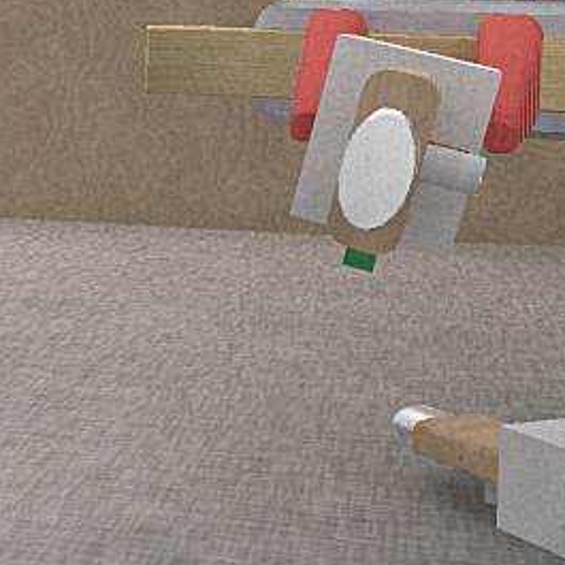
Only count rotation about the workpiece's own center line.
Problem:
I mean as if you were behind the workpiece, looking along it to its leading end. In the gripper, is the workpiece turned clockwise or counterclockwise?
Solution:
counterclockwise
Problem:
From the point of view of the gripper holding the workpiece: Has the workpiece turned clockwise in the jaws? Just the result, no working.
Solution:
no
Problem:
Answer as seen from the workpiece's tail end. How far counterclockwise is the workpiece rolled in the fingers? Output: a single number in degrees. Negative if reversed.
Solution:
11.9
